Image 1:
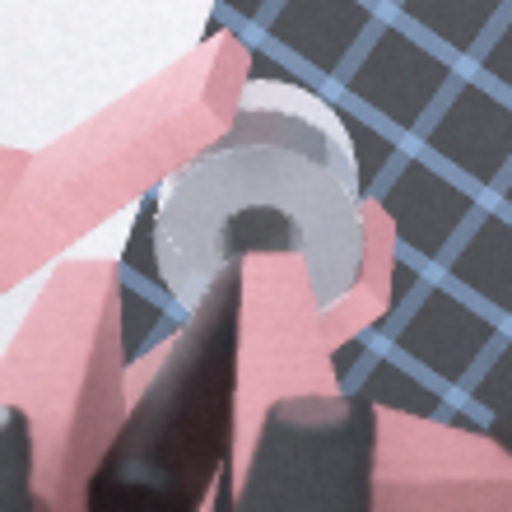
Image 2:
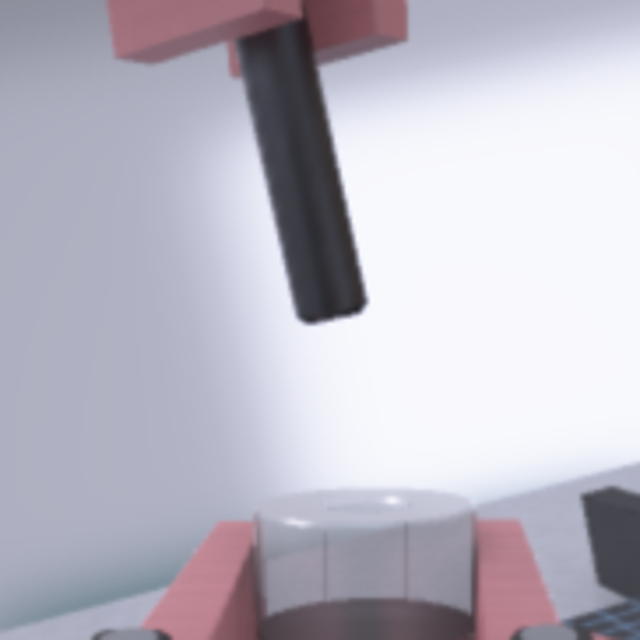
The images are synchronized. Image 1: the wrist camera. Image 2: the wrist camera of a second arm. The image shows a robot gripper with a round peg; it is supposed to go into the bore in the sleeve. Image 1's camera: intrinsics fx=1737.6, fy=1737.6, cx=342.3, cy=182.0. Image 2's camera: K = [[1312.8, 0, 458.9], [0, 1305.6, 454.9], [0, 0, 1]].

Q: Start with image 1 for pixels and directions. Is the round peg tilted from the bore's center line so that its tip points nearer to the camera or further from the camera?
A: Further
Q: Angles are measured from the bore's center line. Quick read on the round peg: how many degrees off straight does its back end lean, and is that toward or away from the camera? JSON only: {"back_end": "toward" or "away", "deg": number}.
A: {"back_end": "toward", "deg": 8}
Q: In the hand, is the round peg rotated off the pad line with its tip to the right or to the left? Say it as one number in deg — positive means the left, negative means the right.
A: -8
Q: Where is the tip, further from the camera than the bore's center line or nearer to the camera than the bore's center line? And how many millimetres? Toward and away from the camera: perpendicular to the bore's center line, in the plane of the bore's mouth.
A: 3.9 mm nearer
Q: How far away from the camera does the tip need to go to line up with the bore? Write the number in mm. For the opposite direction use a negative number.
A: +3.9
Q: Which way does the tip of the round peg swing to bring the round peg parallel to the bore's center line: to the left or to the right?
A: Left
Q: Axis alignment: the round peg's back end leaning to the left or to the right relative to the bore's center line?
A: Left
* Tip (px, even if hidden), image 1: (255, 285)
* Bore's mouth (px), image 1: (259, 245)
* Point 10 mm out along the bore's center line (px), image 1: (258, 281)
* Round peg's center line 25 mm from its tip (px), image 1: (213, 365)
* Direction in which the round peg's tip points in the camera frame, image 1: [0.10, -0.22, 0.97]
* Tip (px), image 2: (334, 320)
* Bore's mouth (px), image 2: (365, 503)
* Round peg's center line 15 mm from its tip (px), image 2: (303, 179)
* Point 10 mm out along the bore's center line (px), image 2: (364, 410)
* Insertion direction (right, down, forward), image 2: [0.01, 0.99, 0.13]
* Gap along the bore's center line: 19.5 mm
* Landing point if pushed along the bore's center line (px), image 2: (338, 500)
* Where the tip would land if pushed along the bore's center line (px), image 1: (257, 212)
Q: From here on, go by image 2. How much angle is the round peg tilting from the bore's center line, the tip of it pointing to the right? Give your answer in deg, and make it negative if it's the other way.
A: +11
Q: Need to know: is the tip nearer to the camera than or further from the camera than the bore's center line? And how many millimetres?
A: 2.5 mm further
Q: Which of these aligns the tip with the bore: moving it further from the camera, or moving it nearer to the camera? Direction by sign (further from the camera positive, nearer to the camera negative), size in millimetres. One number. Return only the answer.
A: -2.5
